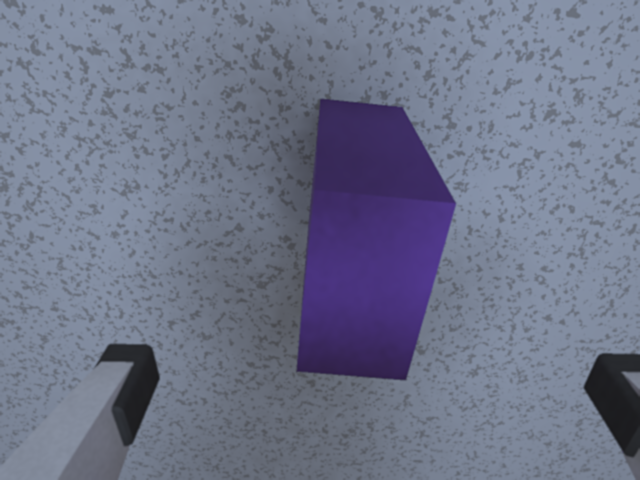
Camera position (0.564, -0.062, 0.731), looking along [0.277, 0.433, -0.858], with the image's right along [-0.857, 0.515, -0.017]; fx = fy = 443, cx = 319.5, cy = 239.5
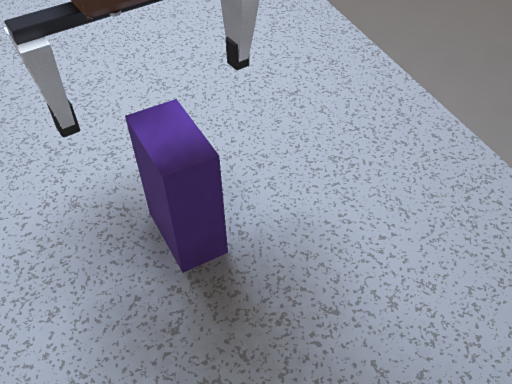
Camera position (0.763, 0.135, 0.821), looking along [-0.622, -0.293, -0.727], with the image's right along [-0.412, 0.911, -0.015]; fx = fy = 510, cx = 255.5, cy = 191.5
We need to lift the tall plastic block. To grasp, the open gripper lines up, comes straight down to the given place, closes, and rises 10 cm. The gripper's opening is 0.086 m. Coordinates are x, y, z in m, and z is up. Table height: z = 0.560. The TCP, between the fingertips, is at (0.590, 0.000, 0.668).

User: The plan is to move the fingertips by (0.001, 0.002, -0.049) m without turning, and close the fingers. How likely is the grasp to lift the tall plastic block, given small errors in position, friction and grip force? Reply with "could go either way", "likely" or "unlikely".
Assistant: likely

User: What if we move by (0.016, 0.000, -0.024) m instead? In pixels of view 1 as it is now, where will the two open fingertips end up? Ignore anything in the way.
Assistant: (141, 314) and (477, 320)

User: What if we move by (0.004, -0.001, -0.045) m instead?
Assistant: (194, 248) and (493, 254)

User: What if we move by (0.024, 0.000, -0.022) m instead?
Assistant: (115, 332) and (450, 338)
